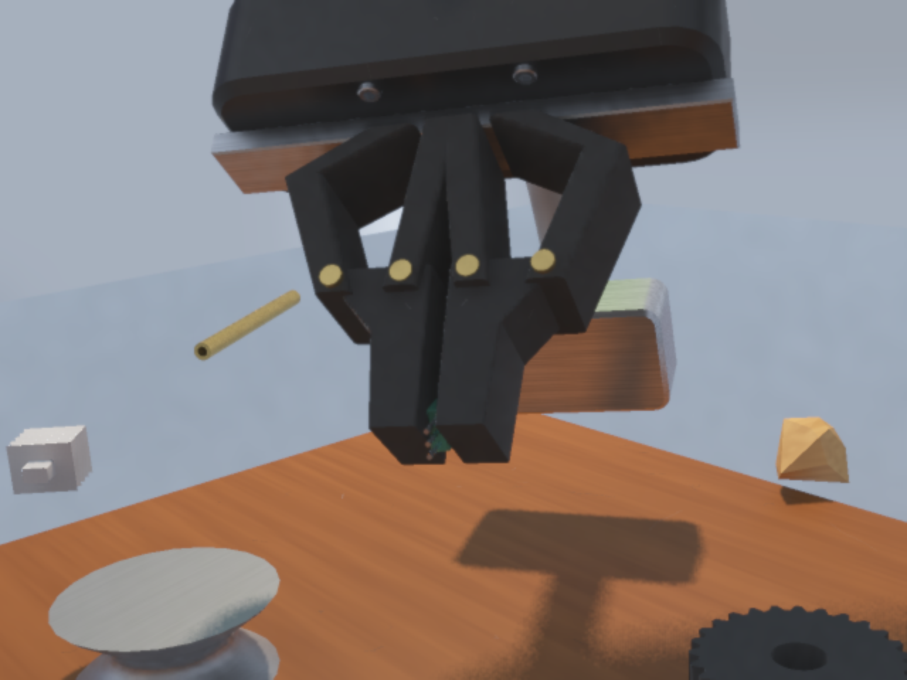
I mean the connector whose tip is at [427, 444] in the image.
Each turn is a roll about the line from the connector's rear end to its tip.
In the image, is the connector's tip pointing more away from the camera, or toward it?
Toward
